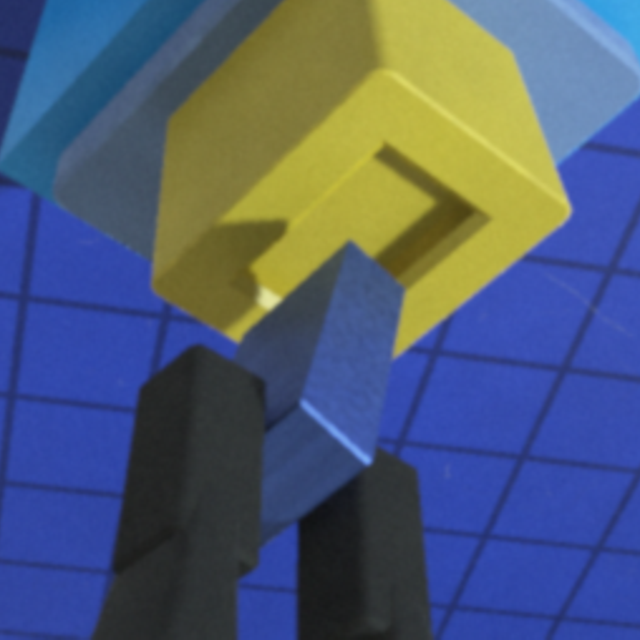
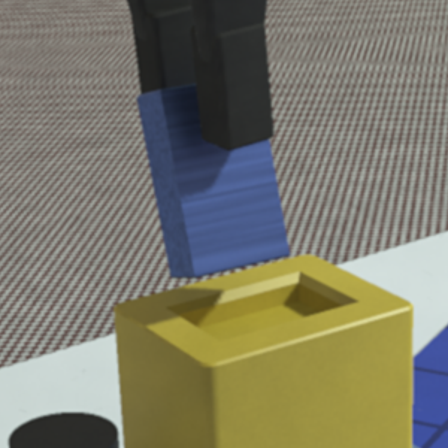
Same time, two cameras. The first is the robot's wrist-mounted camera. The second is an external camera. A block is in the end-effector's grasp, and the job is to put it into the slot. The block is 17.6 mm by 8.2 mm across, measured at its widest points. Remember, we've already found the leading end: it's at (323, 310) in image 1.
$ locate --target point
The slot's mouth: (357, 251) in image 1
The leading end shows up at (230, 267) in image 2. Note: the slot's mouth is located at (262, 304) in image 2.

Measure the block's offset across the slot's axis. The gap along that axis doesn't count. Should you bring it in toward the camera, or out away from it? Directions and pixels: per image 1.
In toward the camera
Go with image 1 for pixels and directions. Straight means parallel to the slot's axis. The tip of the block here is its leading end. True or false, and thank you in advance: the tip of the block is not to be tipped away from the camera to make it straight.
True
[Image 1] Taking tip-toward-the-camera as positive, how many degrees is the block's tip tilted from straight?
-14 degrees
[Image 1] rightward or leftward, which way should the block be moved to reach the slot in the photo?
rightward
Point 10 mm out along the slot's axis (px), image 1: (365, 313)
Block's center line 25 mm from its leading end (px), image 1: (277, 455)
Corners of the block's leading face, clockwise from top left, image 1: (243, 332), (350, 237), (406, 288), (297, 379)
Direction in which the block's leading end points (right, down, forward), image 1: [0.19, -0.32, 0.93]
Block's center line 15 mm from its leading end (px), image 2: (213, 174)
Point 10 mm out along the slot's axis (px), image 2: (260, 246)
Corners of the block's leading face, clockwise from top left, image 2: (171, 279), (264, 257), (290, 256), (195, 278)
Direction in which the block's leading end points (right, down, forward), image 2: [0.18, 0.97, 0.13]
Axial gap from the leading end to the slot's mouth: 7 mm
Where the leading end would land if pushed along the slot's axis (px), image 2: (232, 307)
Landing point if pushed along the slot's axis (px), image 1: (319, 267)
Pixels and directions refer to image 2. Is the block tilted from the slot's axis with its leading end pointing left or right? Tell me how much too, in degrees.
Right, 8 degrees
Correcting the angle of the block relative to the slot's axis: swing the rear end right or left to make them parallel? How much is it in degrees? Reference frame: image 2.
Right, 8 degrees
